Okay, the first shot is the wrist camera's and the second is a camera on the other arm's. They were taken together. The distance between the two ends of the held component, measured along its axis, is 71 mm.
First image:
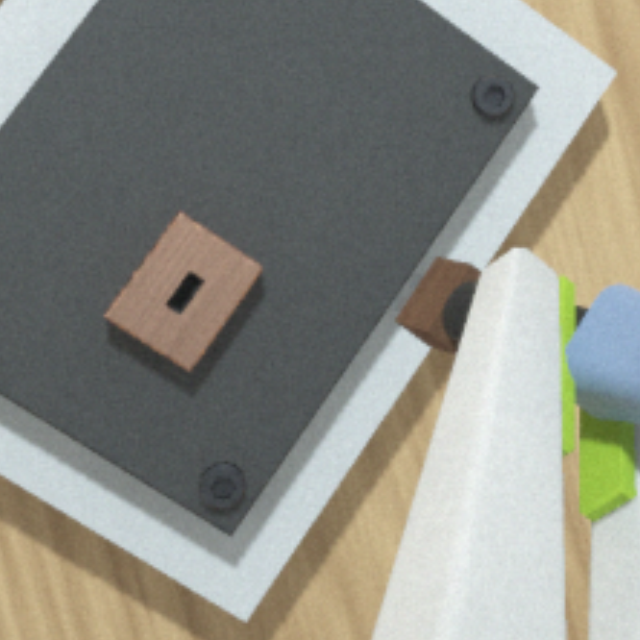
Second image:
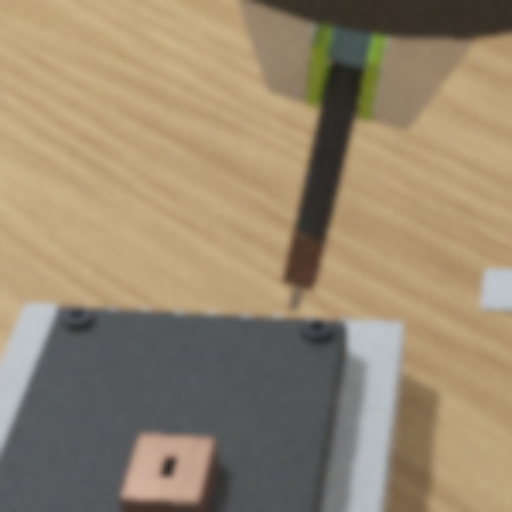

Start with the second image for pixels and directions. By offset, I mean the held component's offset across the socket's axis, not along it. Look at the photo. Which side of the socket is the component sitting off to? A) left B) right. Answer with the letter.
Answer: B
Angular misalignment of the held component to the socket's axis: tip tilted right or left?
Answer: left
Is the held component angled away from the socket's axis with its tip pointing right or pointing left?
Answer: left
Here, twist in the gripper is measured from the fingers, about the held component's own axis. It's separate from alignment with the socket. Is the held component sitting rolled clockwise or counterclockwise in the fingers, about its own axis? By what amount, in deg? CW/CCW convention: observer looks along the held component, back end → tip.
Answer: 0 degrees
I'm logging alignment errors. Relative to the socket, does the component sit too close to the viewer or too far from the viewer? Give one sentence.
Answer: It sits too far from the viewer.
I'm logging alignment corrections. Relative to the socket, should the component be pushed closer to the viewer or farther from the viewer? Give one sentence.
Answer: It should be pushed closer to the viewer.
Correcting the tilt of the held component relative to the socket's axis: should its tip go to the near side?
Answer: no
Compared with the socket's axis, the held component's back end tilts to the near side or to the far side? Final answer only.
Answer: far side
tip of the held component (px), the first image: (412, 295)
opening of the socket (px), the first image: (185, 292)
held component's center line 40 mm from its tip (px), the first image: (577, 341)
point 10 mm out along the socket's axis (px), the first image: (186, 302)
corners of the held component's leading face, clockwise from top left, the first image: (418, 273), (429, 282), (406, 317), (395, 308)
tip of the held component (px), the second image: (294, 303)
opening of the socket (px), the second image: (168, 467)
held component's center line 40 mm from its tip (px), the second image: (342, 89)
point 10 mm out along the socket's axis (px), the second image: (162, 424)
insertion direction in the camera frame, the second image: [-0.04, 0.73, 0.68]
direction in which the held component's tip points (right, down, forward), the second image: [-0.26, 0.80, 0.54]
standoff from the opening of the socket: 24.4 mm
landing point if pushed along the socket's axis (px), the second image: (301, 410)
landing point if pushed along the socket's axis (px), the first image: (383, 273)
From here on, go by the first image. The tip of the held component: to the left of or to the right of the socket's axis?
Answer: right
